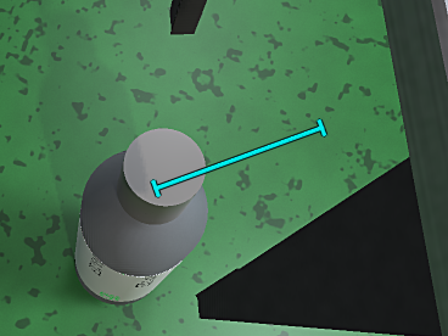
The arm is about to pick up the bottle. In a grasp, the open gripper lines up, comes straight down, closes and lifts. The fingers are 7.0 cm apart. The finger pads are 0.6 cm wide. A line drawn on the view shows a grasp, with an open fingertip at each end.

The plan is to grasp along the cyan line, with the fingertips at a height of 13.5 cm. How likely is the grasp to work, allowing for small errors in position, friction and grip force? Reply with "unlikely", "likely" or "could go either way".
unlikely
